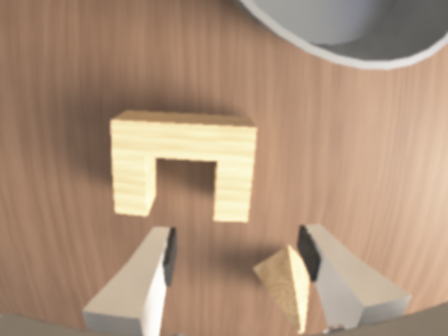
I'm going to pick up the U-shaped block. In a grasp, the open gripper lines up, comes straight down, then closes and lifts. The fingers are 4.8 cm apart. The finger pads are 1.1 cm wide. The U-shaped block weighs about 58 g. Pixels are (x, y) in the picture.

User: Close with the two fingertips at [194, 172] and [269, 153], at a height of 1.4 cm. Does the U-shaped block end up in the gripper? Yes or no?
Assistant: Yes
